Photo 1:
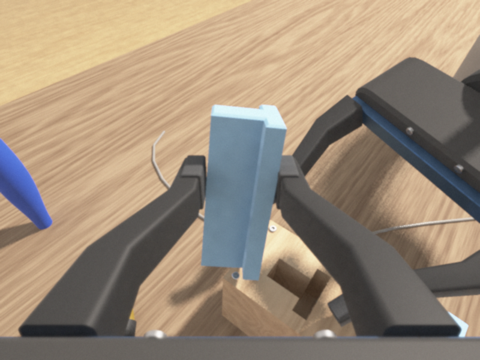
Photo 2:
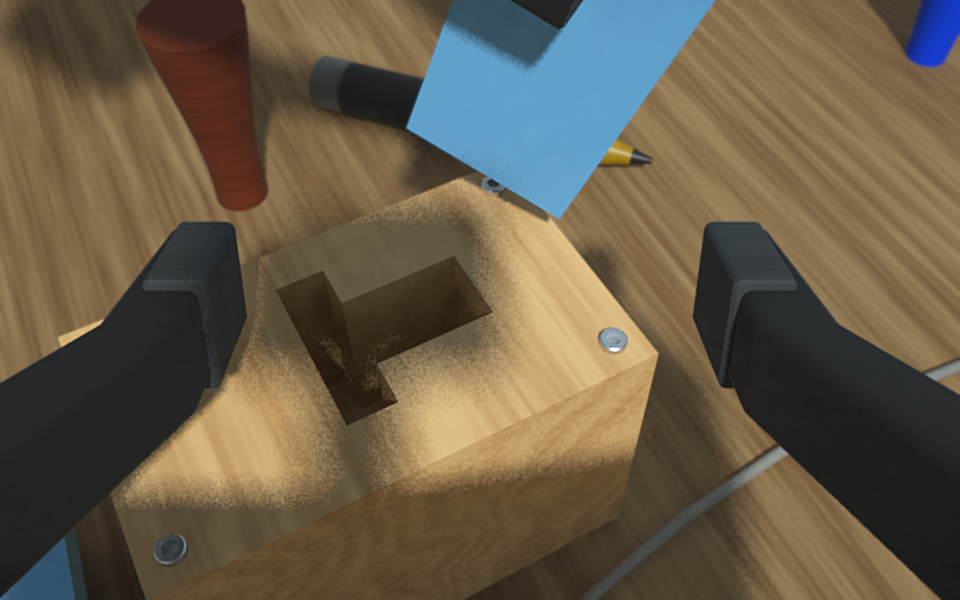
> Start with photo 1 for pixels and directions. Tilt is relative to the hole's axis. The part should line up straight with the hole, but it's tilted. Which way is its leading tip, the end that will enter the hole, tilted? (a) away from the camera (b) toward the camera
b

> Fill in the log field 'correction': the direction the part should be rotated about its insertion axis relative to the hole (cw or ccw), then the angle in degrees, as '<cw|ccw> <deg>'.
cw 36.5

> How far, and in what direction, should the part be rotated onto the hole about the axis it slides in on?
36.5 degrees clockwise

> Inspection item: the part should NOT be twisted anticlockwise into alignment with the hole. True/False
True

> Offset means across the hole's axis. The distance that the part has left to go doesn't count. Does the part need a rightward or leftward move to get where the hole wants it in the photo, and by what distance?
Rightward, 40.2 mm
